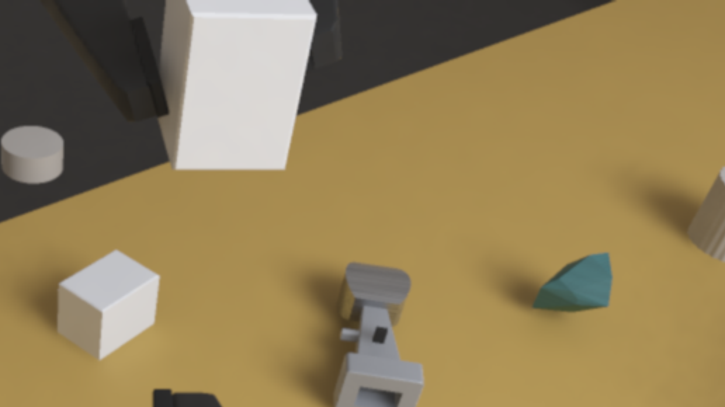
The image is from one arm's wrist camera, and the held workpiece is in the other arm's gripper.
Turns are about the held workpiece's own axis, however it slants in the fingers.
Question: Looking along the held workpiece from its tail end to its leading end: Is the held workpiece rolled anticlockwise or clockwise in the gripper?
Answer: Anticlockwise

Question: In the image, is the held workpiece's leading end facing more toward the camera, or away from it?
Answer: Toward
